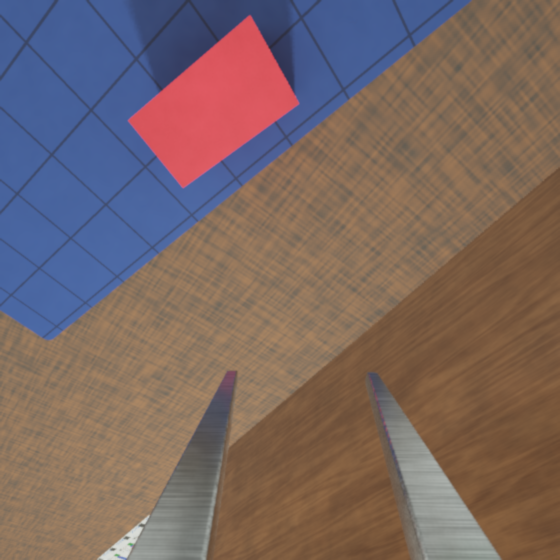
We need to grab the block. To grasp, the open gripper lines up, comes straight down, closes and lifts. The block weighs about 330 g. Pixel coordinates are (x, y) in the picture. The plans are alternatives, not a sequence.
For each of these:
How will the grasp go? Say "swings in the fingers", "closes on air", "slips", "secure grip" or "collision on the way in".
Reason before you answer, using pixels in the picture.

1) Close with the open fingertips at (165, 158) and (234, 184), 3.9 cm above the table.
Way in: clear.
The fingers overlap it by 3.7 cm from their tips.
They meet a corner or a slope.
That's too steep for friction to hold.
Answer: slips

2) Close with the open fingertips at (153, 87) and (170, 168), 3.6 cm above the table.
Way in: clear.
The fingers overlap it by 4.0 cm from their tips.
They meet a corner or a slope.
That's too steep for friction to hold.
Answer: slips
